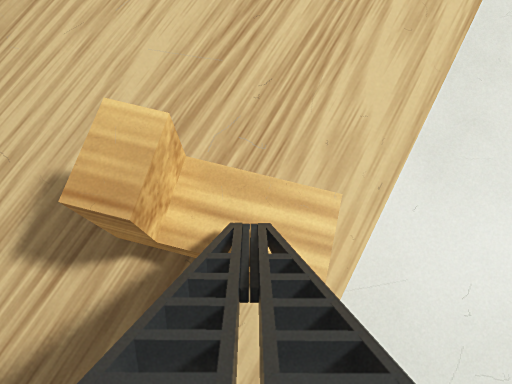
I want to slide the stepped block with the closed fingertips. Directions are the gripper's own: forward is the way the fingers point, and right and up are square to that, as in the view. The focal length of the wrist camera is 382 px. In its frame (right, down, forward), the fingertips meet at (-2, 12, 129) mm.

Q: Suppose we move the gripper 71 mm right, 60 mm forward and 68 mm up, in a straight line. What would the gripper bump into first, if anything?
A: Nothing

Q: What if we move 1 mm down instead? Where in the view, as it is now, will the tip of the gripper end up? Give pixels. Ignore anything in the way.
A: (250, 232)

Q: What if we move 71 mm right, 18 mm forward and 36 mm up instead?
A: (458, 113)

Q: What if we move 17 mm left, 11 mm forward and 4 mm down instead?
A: (204, 223)
